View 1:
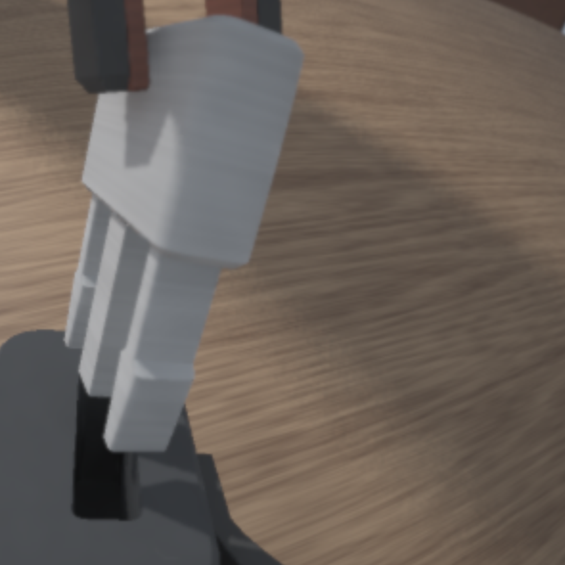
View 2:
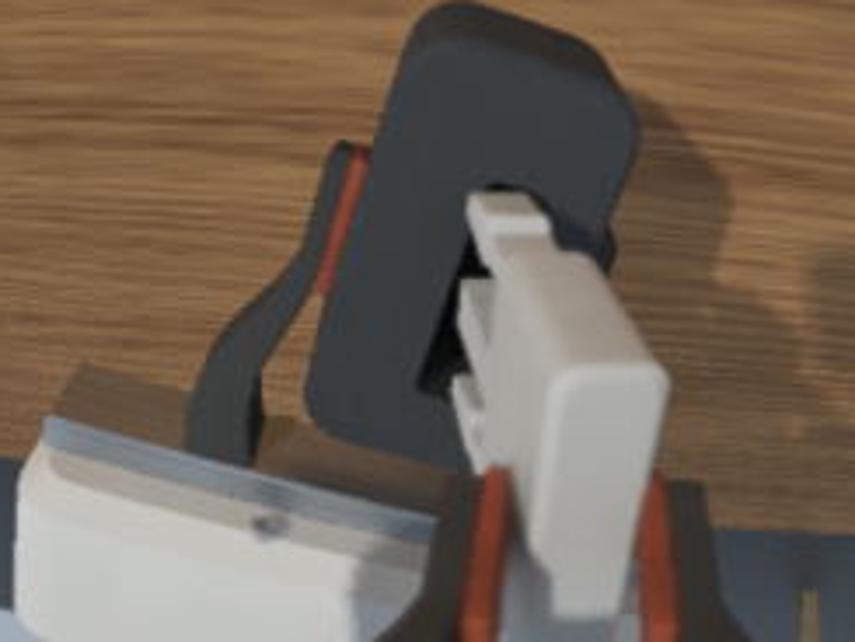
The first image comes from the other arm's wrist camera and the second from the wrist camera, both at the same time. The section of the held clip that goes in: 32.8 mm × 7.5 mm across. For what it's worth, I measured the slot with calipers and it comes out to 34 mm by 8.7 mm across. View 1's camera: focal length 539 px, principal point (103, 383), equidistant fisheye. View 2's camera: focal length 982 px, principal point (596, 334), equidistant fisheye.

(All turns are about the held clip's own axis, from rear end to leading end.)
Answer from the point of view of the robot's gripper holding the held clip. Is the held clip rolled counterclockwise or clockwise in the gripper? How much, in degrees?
6 degrees clockwise
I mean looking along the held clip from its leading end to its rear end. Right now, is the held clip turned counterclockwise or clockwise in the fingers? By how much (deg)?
6 degrees counterclockwise
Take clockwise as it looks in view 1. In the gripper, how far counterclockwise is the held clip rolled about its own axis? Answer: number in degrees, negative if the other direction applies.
-6
